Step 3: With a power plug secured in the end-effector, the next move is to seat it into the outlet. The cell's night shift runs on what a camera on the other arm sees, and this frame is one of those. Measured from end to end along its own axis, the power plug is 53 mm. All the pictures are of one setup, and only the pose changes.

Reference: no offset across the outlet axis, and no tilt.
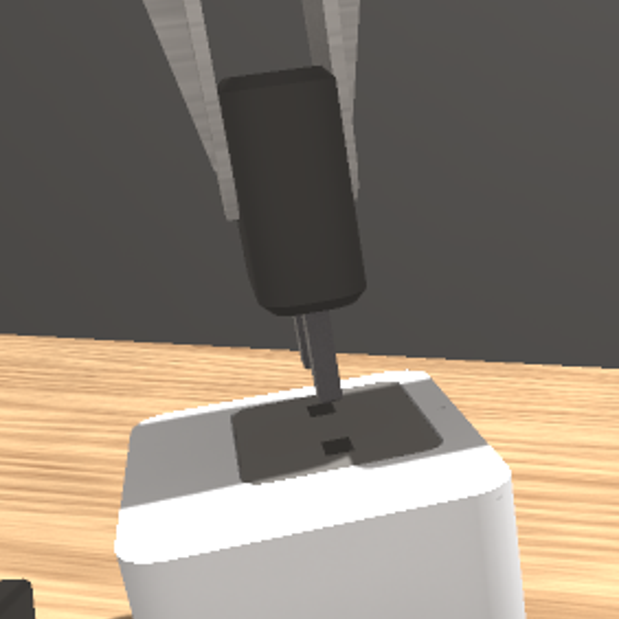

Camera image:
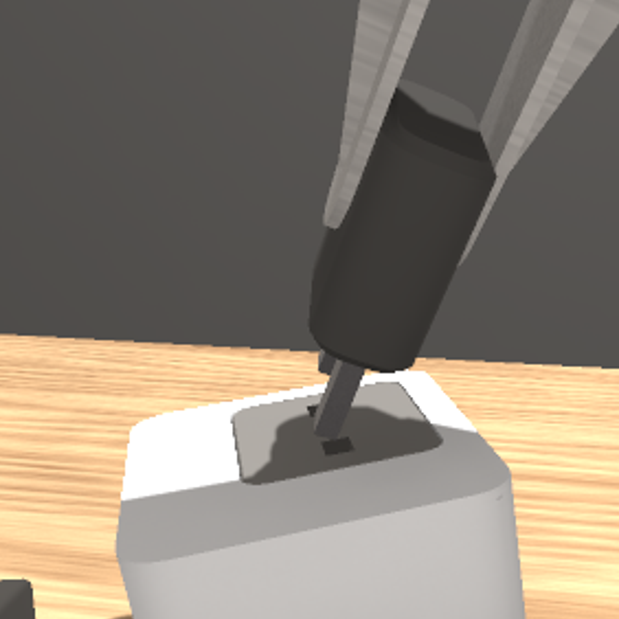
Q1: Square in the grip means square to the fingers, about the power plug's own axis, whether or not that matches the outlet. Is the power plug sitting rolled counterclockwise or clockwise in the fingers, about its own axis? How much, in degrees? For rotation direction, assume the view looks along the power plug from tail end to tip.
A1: 0 degrees
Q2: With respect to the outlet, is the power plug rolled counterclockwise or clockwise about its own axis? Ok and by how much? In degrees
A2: Clockwise, 8 degrees
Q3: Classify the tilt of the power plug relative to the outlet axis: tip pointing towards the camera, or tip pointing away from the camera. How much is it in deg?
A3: Away, 15 degrees
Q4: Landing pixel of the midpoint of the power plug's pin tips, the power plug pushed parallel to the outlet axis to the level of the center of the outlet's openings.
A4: [332, 433]
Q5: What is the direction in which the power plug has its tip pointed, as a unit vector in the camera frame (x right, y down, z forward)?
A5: [-0.38, 0.79, 0.48]

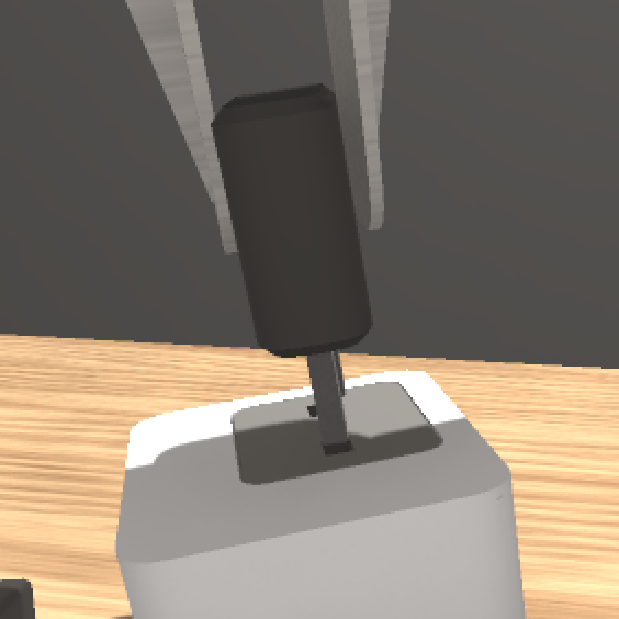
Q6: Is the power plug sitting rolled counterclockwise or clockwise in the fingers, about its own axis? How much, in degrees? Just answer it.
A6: Clockwise, 8 degrees
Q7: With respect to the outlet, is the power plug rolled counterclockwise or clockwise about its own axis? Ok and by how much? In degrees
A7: Clockwise, 8 degrees
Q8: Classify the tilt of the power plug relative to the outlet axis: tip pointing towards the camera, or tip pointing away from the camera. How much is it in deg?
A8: Away, 2 degrees
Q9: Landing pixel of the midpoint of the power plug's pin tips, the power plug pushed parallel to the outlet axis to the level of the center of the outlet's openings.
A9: [340, 445]
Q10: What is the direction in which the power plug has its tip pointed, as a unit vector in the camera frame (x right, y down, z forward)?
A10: [0.14, 0.91, 0.40]

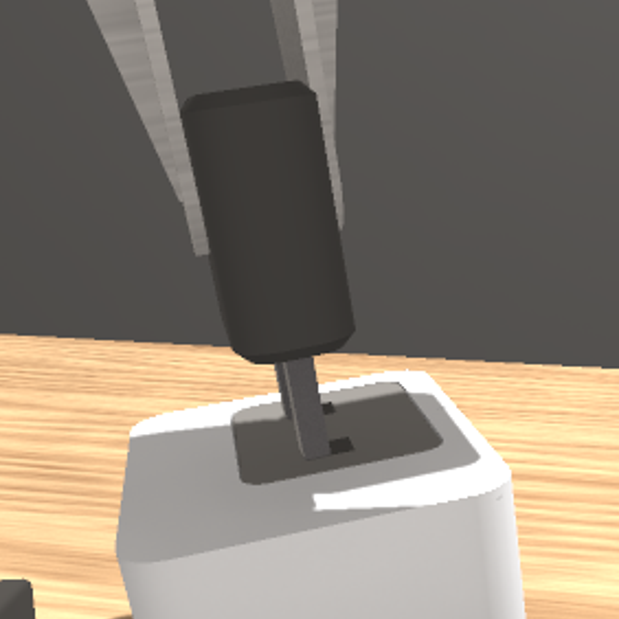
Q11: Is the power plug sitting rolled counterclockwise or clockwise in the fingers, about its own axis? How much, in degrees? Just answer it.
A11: 0 degrees
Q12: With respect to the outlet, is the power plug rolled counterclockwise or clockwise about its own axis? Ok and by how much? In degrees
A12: Counterclockwise, 1 degree
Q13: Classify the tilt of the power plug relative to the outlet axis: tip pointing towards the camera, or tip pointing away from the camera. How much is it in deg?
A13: Towards, 1 degree
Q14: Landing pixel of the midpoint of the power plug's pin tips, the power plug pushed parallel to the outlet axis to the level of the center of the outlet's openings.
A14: [312, 473]
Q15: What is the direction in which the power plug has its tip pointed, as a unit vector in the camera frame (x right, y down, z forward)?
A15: [0.14, 0.93, 0.35]
